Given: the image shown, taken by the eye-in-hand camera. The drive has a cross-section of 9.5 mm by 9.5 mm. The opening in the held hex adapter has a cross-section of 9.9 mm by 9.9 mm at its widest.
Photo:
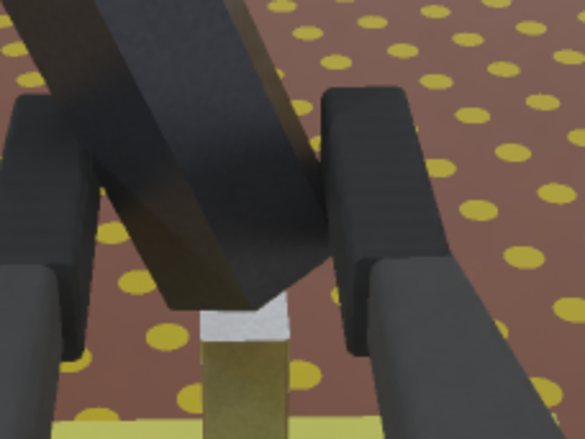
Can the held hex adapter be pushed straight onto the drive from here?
Not yet. Tilt the held hex adapter's tail end 22.6° right, pivoting on its bottom. Move the held hex adapter 1.1 mm left and 4.9 mm to the far side. Then guide it straight on.
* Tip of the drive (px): (243, 313)
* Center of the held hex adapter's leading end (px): (254, 252)
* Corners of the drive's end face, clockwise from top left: (199, 288), (285, 287), (290, 340), (200, 341)
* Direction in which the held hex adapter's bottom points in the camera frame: [0.41, 0.81, 0.41]
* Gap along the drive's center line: 11.2 mm
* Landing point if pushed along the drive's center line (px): (254, 341)
